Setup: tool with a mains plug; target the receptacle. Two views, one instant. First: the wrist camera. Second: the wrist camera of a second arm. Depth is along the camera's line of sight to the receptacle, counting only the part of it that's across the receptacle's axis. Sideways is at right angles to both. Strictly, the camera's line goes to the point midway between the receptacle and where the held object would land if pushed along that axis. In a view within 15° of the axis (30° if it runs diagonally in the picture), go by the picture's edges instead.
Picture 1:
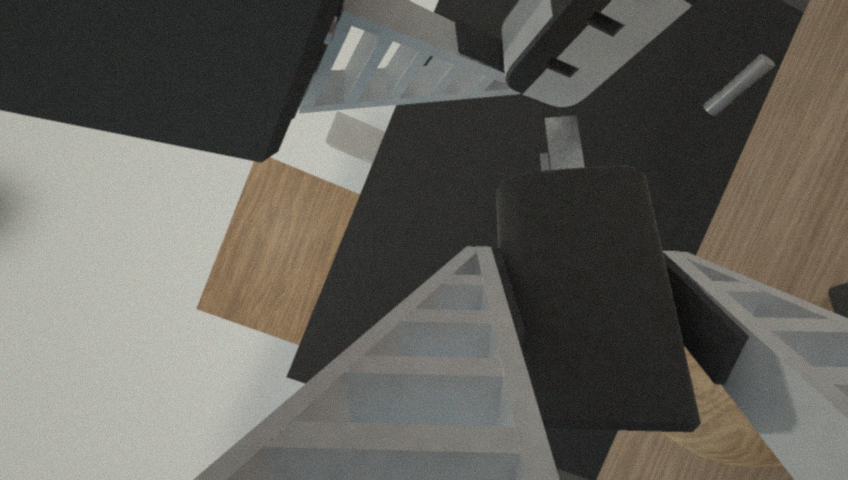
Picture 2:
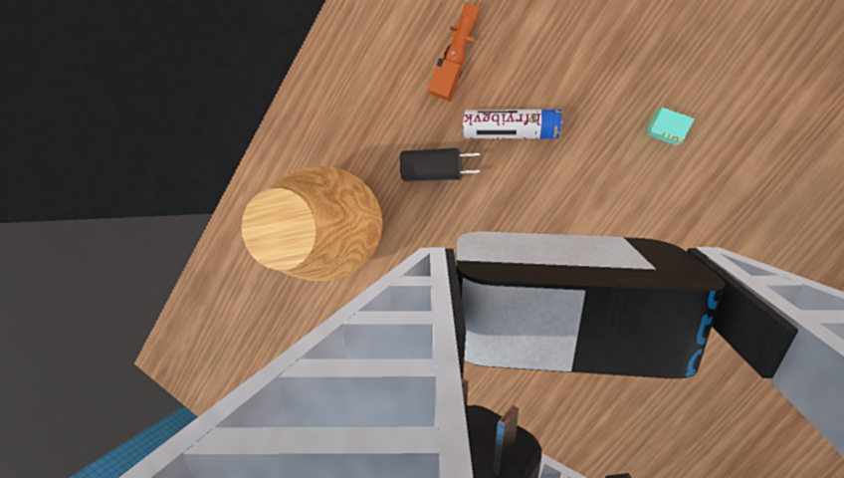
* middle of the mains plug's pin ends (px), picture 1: x=556, y=136
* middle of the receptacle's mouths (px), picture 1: x=581, y=47
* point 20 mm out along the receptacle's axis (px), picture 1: x=594, y=120
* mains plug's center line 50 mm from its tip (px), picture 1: x=586, y=368
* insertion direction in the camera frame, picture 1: [0.02, -0.92, 0.40]
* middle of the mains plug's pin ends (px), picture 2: x=482, y=399
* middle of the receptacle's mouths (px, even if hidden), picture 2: x=542, y=339
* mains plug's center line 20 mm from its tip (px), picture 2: x=476, y=466
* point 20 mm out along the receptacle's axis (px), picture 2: x=531, y=417
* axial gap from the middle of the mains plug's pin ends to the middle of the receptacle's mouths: 16 mm
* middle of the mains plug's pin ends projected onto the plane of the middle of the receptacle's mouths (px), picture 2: x=487, y=335
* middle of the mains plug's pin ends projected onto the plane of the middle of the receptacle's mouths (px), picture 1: x=549, y=81
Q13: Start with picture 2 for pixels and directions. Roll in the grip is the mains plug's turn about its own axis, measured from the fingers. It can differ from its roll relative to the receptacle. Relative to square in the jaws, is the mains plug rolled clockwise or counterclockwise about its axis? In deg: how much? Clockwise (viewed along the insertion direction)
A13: counterclockwise, 10 deg
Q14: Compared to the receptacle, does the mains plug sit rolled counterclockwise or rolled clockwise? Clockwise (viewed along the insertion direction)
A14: counterclockwise
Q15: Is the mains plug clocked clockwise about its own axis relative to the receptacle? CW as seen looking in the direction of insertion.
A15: no
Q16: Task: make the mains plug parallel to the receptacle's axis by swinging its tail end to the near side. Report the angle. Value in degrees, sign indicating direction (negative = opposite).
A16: 0
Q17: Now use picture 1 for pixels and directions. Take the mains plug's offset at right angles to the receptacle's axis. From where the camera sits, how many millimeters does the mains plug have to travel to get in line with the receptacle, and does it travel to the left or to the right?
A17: 8 mm, to the right
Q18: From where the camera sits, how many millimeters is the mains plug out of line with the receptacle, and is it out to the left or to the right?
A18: 8 mm, to the left
